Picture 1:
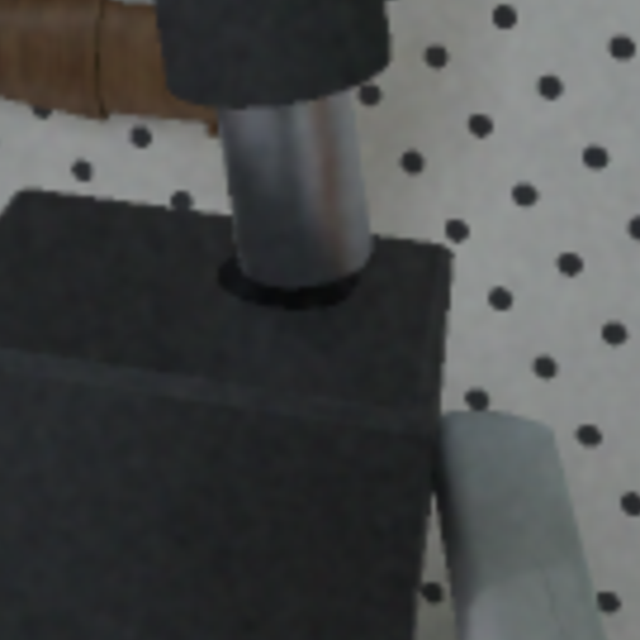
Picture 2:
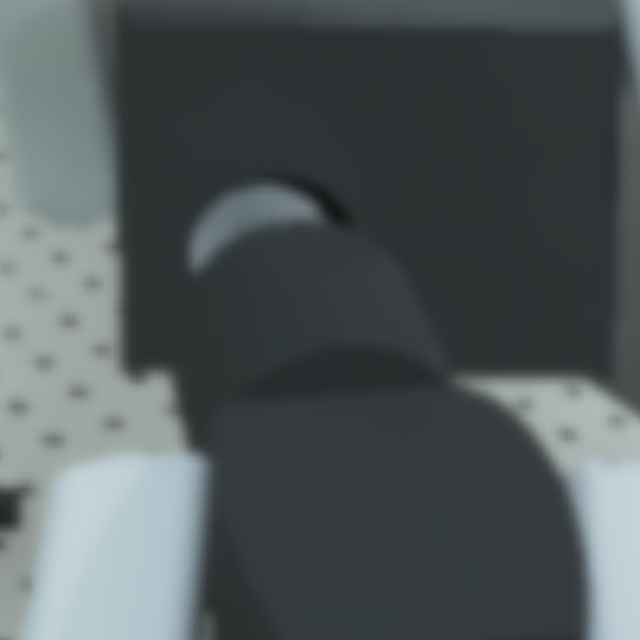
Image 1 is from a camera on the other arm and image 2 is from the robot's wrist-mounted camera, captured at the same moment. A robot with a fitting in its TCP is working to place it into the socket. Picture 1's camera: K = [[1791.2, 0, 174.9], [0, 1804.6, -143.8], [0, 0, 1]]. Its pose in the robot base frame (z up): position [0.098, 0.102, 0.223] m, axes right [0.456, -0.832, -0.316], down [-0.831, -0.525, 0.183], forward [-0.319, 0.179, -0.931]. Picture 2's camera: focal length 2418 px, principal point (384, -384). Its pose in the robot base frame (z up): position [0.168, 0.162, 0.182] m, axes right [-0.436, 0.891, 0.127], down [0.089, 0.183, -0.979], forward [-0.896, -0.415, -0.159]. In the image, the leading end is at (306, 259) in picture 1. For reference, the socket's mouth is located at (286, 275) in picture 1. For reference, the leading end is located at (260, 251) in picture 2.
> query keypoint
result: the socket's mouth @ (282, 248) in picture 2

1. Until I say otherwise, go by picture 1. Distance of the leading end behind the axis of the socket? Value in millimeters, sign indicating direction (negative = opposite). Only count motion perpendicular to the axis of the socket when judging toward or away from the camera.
-0.6
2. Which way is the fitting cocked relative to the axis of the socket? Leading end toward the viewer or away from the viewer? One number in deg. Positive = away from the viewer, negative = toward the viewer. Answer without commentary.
-1
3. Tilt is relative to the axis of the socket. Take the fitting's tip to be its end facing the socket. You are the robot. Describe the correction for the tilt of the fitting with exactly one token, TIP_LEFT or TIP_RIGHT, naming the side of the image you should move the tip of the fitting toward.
TIP_LEFT
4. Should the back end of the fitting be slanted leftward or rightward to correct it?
It should be slanted rightward.
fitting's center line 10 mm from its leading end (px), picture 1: (284, 106)
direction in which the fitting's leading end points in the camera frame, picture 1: [0.15, 0.97, 0.19]
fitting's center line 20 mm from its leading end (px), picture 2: (314, 402)
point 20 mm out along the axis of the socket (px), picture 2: (262, 403)
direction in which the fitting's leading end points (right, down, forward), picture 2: [-0.19, -0.13, 0.97]
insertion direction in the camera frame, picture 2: [0.01, -0.14, 0.99]
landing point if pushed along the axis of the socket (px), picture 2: (261, 241)
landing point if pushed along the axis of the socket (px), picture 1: (304, 280)
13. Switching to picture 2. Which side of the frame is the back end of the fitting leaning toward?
Right
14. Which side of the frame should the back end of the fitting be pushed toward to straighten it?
Left
